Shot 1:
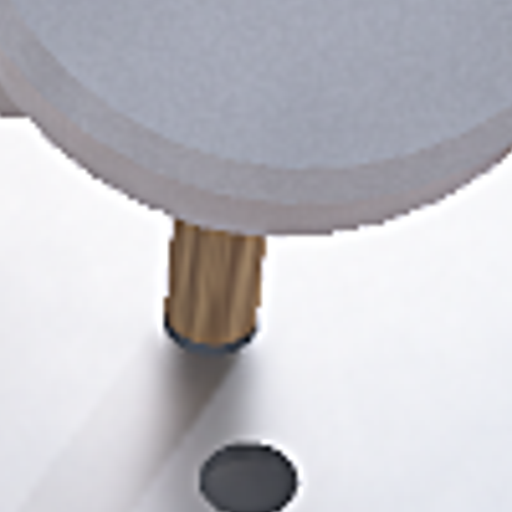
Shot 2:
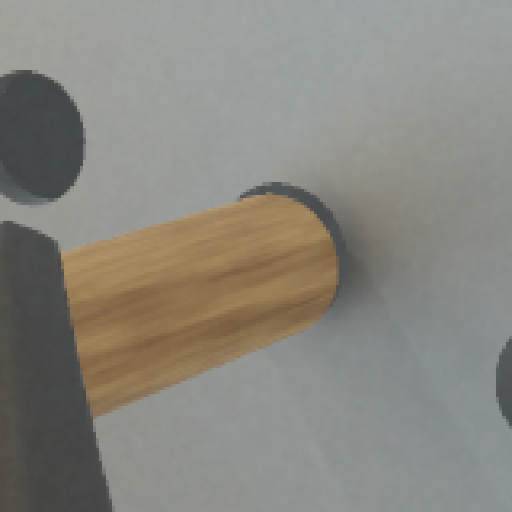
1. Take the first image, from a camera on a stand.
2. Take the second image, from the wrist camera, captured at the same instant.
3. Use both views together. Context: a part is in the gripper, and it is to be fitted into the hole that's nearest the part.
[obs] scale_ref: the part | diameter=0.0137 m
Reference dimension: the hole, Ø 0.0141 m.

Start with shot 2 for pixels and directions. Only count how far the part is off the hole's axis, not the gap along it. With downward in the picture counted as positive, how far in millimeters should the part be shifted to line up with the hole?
-0.7 mm
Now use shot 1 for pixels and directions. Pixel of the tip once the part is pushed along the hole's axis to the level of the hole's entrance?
[211, 323]
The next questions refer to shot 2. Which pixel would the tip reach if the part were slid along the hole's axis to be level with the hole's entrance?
[287, 259]
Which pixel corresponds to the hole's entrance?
[280, 254]
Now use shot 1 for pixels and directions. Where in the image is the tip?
[211, 312]
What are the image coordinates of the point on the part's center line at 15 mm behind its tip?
[218, 242]
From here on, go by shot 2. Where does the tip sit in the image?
[274, 264]
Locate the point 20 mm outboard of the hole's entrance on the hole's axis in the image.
[176, 295]
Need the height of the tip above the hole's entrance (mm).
2.5 mm
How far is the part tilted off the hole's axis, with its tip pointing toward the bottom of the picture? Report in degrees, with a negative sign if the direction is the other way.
1
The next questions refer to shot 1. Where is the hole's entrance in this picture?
[211, 319]
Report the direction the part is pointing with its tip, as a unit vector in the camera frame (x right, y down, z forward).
[-0.04, 0.62, 0.79]
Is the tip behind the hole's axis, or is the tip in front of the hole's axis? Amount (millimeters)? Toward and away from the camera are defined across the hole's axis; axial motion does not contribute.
in front, 0.8 mm
